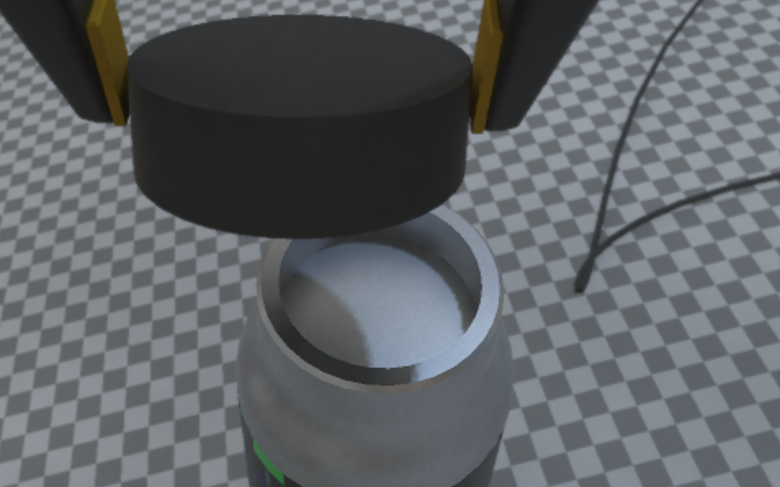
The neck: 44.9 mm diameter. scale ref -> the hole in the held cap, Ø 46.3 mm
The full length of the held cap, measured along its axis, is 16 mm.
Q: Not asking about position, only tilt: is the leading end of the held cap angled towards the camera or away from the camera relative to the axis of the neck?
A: towards
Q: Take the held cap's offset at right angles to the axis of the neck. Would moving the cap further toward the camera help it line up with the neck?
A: No
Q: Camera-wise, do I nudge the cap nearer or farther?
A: farther
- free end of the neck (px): (380, 276)
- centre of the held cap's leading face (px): (301, 160)
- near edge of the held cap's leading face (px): (290, 240)
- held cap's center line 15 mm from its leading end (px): (302, 65)
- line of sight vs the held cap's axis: 66.1°
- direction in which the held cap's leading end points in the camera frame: [-0.03, 0.95, 0.31]
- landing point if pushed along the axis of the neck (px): (305, 297)
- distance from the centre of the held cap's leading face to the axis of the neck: 14.1 mm
